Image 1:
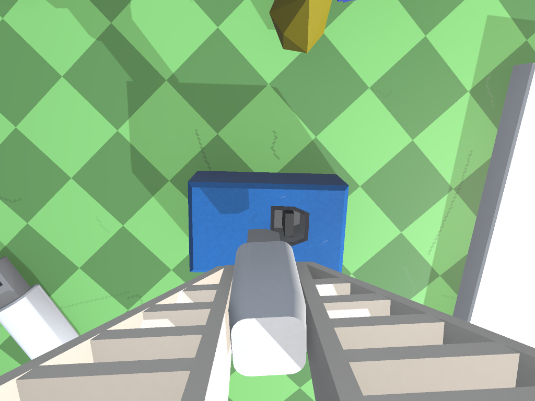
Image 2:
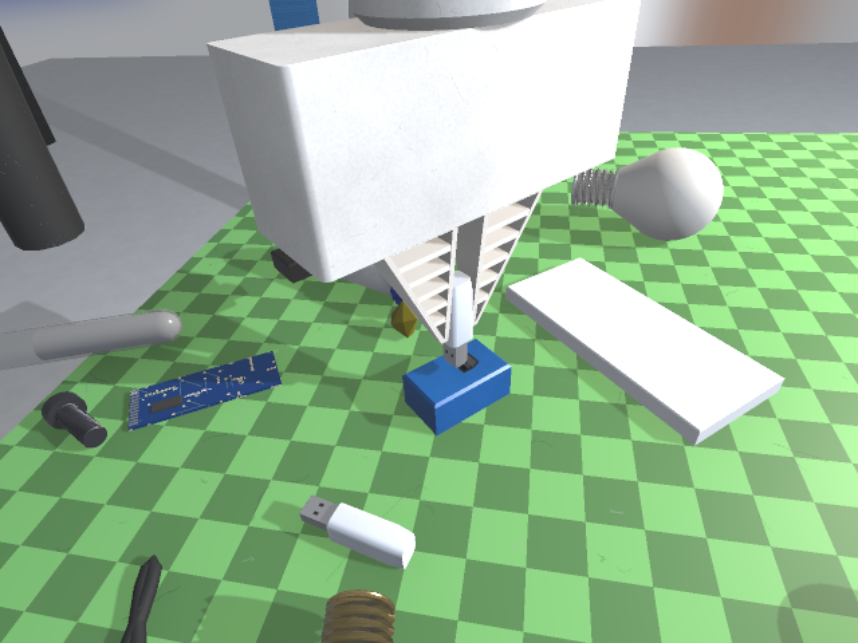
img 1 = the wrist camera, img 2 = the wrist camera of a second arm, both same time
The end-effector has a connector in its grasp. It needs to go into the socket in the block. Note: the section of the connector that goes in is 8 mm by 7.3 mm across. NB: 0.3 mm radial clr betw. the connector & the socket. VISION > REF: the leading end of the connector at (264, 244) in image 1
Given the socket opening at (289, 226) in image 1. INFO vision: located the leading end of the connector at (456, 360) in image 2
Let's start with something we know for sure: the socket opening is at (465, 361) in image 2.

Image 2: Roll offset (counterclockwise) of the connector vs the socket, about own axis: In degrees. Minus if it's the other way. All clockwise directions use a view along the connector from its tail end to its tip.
4
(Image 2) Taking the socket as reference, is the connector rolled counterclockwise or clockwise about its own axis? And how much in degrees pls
4° counterclockwise
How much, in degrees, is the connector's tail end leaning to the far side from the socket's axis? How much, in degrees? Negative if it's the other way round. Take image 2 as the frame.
0
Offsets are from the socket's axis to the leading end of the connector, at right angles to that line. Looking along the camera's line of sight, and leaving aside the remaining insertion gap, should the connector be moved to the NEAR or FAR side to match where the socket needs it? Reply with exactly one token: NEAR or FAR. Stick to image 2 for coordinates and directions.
FAR
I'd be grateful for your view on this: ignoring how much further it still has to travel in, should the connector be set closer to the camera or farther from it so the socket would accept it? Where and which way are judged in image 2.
farther
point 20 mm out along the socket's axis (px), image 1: (297, 256)
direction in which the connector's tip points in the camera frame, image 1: [-0.02, -0.24, 0.97]
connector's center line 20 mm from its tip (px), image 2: (455, 322)
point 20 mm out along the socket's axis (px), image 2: (464, 325)
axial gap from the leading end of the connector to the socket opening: 7 mm
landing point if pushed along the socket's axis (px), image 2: (456, 371)
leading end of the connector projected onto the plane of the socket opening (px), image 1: (263, 235)
